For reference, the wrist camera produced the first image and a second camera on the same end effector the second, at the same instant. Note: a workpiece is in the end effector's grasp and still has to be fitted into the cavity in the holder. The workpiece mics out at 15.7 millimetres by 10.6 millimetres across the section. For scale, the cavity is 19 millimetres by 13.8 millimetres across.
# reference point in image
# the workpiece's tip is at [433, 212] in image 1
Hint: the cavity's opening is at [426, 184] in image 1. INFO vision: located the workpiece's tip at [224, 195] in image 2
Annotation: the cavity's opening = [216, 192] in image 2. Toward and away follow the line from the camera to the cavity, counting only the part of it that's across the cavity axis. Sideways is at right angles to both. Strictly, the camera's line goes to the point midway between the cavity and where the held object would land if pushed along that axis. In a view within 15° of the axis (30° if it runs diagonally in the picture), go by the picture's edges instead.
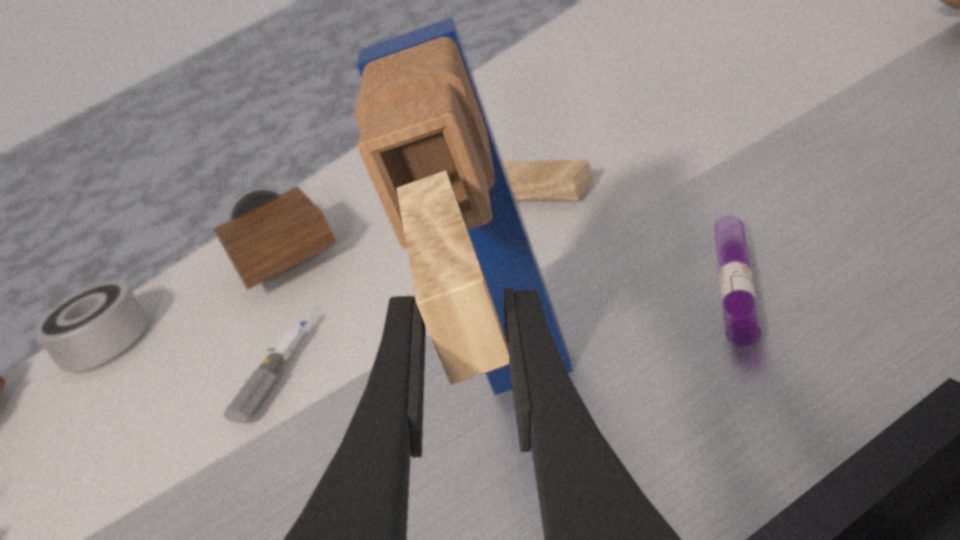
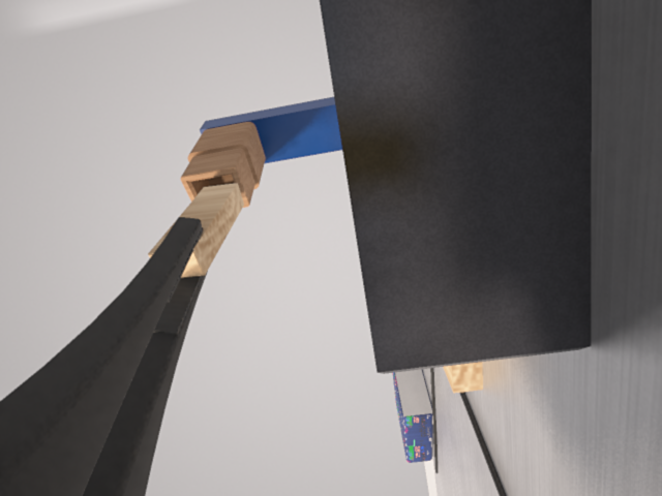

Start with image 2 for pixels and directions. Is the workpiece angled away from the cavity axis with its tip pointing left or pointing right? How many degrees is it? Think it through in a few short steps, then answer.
Tip at [224, 195]
20 mm back along its center line: [209, 217]
If it were straight, that would be at [214, 221]
The difference has a component of 6.5 px left
At about 2.61 px/mm, that's 6.5 / 2.61 = 2.5 mm
Its tail end leans asin(2.5 / 20) = 7° that way, so its tip points right
=> 7 deg right
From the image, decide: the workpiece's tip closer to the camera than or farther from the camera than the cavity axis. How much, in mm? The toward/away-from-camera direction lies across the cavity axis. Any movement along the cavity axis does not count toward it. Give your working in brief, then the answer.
Image 2: tip at [224, 195], cavity at [216, 192]
Image 1: tip at [433, 212], cavity at [426, 184]
Let g be the gap along the axis, d the offset away from image 2's camera, and s the offset to the right in image 2
s ≈ 3.9 mm
In image 2 it looks -0.2 mm out along the axis: 0.56 g + 0.83 d - 0.02 s = -0.2
In image 1 it looks 1.4 mm across the axis (right is positive): -0.95 d - 0.31 s = 1.4
Solving: g = 3.9 mm, d = -2.7 mm
=> 2.7 mm closer
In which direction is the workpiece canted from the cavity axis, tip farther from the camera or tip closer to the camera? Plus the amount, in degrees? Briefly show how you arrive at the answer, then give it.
Tip at [224, 195]
20 mm back along its center line: [209, 217]
If it were straight, that would be at [214, 221]
The difference has a component of 1.9 px closer to the camera
At about 1.94 px/mm, that's 1.9 / 1.94 = 1.0 mm
Its tail end leans asin(1.0 / 20) = 3° that way, so its tip points farther from the camera
=> 3 deg farther
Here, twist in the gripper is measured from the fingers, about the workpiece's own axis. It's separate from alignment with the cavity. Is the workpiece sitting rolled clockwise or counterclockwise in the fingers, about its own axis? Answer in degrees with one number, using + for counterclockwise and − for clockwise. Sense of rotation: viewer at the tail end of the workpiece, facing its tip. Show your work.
Across its tip, its midline runs from [220, 184] to [228, 206]
Square in the fingers, that would run from [224, 184] to [225, 206]
So it's rolled about 16° counterclockwise
=> 16
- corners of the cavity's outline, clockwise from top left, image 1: [378, 155], [442, 133], [472, 212], [411, 232]
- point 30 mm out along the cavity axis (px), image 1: [427, 255]
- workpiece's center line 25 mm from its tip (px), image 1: [446, 261]
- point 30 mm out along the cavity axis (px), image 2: [199, 232]
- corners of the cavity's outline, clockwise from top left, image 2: [189, 182], [230, 175], [240, 201], [202, 208]
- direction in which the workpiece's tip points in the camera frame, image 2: [0.05, -0.56, 0.83]
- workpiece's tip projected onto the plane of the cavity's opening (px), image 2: [226, 191]
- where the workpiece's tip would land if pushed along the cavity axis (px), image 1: [433, 204]
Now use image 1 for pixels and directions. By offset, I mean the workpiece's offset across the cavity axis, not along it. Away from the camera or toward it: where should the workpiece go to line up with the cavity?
Toward it
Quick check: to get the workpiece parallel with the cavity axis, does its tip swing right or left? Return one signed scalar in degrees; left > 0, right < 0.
-5
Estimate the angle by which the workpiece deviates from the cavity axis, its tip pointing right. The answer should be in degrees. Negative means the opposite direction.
-5
